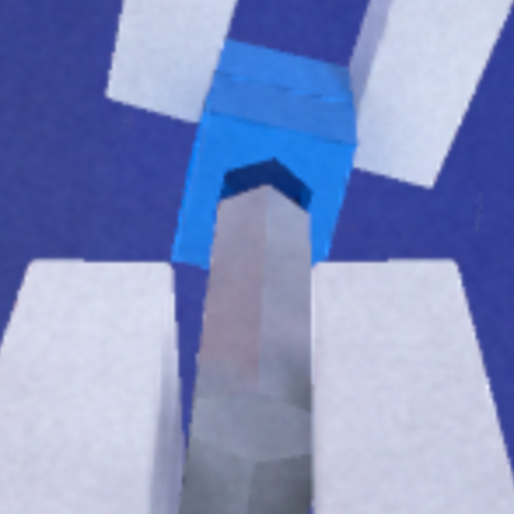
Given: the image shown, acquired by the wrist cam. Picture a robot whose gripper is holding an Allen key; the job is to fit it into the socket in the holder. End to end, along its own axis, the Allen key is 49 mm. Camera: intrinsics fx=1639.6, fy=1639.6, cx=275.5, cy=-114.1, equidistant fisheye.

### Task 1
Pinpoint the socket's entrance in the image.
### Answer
(263, 204)
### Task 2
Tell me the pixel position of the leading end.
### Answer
(260, 230)
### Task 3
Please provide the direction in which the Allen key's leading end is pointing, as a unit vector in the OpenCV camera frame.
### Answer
[0.01, -0.18, 0.98]
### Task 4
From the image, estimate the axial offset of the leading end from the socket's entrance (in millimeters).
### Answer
12 mm
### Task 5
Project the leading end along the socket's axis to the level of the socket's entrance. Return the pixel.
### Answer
(263, 181)
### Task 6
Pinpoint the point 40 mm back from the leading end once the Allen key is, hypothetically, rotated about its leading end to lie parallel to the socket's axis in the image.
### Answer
(247, 456)
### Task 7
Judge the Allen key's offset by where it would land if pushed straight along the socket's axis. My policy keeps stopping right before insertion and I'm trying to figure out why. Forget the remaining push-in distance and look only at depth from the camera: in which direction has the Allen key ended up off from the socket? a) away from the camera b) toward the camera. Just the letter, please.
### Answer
b
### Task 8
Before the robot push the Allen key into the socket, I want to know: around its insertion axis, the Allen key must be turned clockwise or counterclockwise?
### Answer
Clockwise
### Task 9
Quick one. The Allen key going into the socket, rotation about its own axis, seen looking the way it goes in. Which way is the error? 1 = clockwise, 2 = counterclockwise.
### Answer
2
